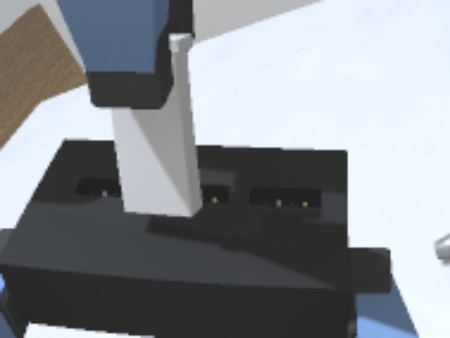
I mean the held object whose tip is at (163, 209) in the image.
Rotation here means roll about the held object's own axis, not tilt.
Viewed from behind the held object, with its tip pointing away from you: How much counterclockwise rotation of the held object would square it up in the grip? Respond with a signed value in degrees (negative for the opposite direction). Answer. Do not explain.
10
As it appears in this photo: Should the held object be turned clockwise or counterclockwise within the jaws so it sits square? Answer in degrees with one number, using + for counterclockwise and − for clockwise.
10
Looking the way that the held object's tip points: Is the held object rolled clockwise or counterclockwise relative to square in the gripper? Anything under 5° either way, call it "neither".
Clockwise
